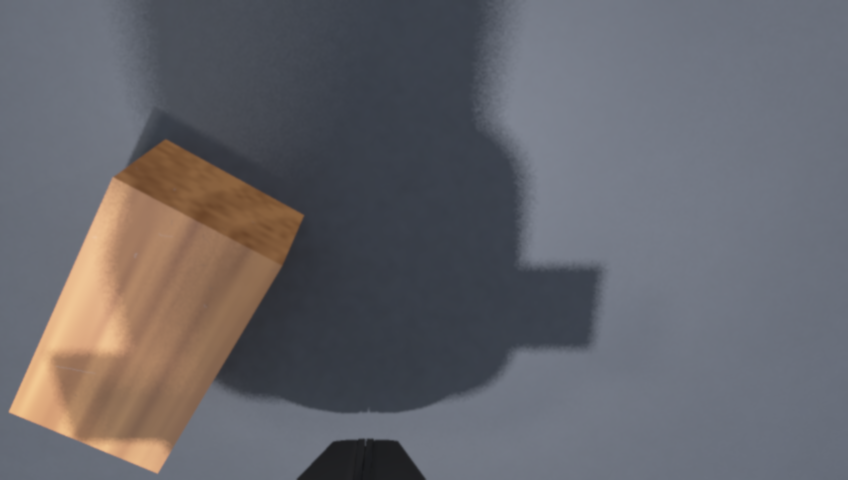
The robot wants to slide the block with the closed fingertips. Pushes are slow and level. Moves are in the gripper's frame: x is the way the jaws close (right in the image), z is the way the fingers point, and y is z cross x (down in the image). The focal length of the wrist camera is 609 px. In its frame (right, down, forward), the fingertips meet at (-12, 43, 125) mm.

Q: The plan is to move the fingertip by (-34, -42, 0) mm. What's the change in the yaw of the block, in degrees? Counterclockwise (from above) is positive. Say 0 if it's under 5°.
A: 24
